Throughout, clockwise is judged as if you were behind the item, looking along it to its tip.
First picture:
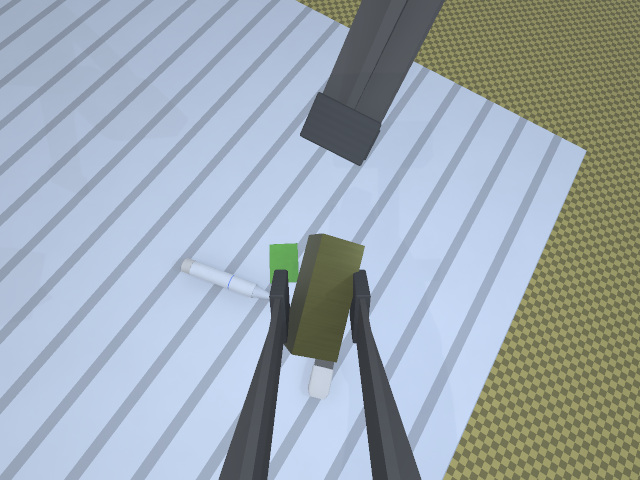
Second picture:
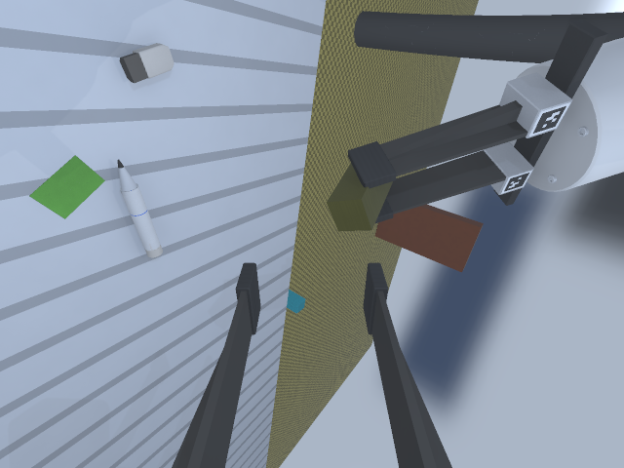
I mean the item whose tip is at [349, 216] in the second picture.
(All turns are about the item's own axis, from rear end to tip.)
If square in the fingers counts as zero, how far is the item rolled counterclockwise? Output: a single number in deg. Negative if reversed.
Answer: -19
